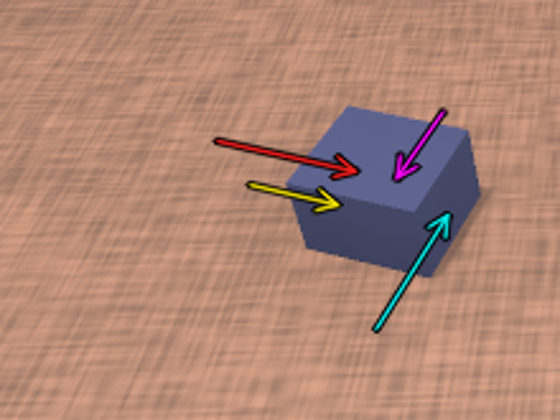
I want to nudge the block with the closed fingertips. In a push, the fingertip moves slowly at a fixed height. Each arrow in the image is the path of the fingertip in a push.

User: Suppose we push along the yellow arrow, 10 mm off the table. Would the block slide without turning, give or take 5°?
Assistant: No
